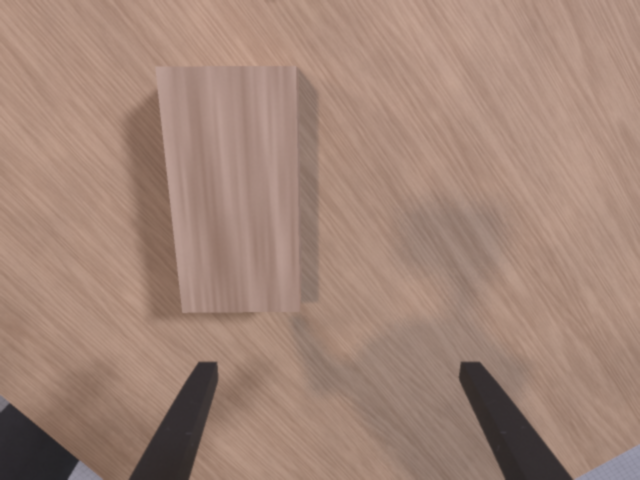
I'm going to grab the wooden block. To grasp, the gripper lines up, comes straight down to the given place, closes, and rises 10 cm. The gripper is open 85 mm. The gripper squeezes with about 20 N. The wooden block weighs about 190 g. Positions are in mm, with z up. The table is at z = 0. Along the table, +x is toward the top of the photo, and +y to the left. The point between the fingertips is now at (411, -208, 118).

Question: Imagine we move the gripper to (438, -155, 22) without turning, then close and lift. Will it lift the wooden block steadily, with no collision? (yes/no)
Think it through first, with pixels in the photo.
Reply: Open fingertips: (146, 217) and (309, 217)
Their height above the table: 22 mm
Way in: clear.
The fingers overlap it by 22 mm from their tips.
Width at the pads: 59 mm
Once gripped, the pads press on it head-on.
Weight: about 190 g
Center of mass: (240, 189), 15 mm horizontally from the middle of where it's gripped
The pads can hold that.
Answer: yes
